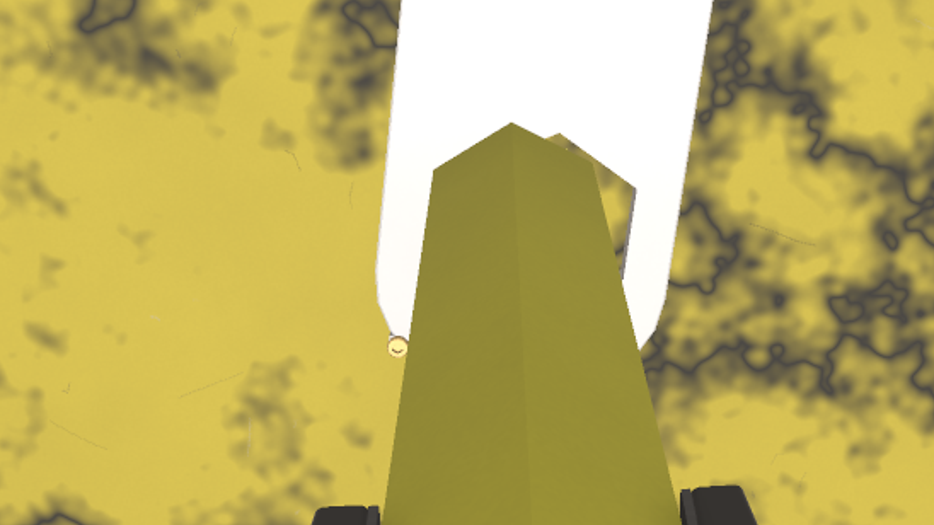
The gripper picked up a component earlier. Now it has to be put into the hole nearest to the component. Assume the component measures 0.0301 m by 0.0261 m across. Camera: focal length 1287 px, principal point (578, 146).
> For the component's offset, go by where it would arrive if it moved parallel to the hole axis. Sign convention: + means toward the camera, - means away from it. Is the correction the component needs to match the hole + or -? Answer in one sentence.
The correction is -.
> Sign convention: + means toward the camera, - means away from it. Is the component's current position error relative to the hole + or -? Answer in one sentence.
The error is +.
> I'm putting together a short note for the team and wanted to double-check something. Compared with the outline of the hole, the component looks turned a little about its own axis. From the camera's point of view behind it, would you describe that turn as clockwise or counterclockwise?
Counterclockwise
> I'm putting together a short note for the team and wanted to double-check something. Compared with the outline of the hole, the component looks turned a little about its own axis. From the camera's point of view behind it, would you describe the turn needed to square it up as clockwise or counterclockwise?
Clockwise
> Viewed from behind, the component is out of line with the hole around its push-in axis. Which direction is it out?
Counterclockwise
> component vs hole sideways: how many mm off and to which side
5 mm, left
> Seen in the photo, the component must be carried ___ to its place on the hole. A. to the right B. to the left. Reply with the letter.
A
